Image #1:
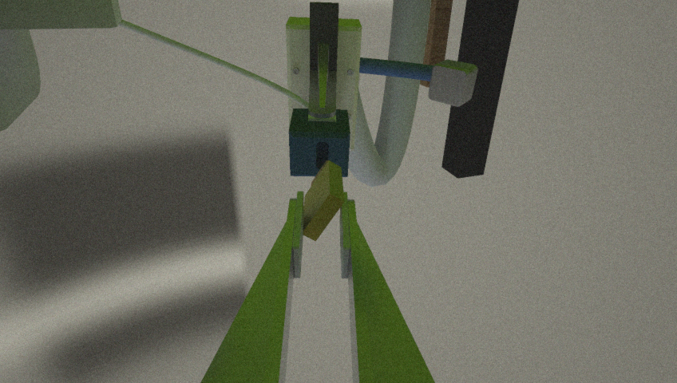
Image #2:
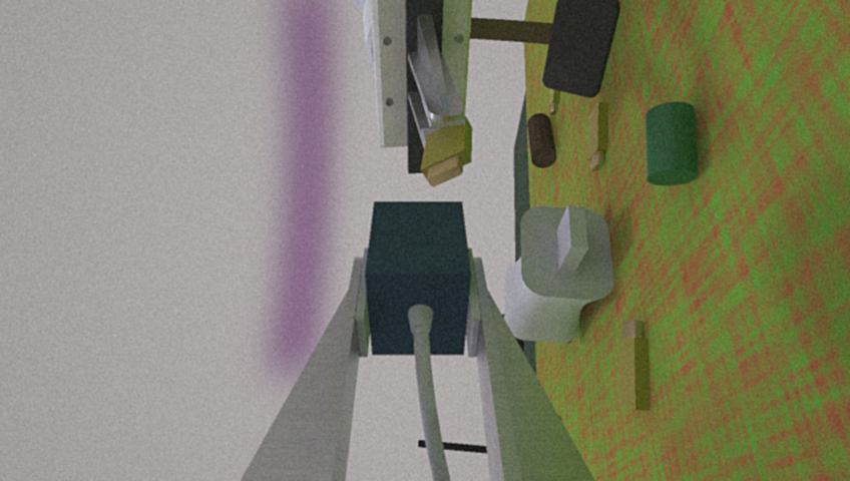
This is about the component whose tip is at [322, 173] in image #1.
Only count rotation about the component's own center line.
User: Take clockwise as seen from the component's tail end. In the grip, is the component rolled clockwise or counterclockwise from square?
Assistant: clockwise

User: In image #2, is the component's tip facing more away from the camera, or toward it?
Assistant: toward
